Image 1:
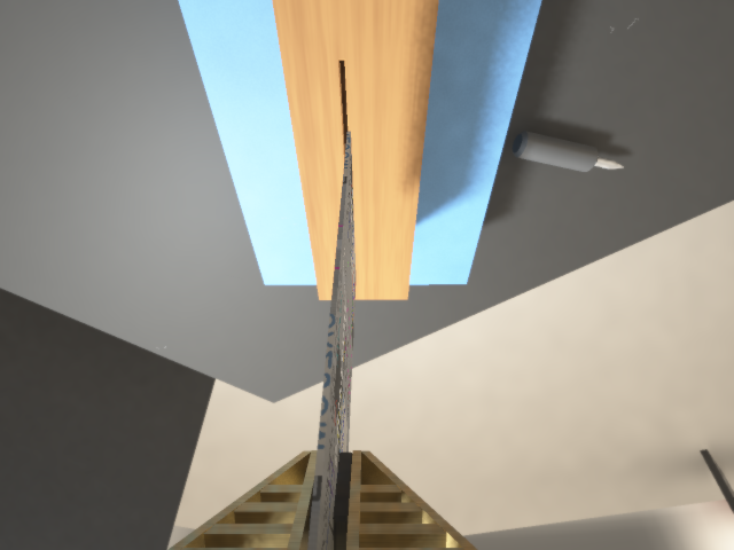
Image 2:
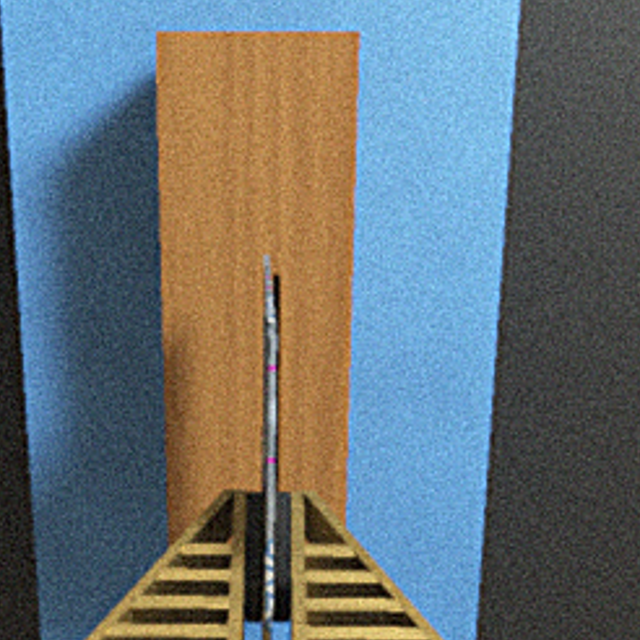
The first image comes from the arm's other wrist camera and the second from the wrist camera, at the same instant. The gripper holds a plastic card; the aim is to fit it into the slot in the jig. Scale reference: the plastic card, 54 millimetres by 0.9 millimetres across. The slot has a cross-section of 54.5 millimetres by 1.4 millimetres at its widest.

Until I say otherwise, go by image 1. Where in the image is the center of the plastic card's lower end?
(352, 217)
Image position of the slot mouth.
(346, 151)
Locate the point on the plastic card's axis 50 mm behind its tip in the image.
(343, 372)
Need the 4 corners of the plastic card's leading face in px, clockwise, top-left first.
(347, 136), (351, 136), (356, 275), (353, 275)
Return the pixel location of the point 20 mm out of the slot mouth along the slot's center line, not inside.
(344, 188)
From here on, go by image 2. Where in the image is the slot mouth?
(275, 399)
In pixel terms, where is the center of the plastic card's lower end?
(264, 394)
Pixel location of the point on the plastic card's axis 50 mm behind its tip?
(266, 472)
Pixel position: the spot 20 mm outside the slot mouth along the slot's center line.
(275, 424)
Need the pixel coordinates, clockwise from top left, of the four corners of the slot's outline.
(273, 280), (279, 280), (277, 512), (271, 512)
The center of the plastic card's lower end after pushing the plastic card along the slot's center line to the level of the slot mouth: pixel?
(265, 368)
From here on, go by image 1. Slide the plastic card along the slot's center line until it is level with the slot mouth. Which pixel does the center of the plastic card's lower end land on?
(354, 170)
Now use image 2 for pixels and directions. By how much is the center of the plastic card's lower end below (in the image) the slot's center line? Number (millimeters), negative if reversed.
-7
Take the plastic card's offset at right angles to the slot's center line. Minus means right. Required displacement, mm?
-2 mm
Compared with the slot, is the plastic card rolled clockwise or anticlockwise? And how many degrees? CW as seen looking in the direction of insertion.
0°
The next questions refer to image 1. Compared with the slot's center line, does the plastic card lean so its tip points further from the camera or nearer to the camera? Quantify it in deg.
Nearer, 1°
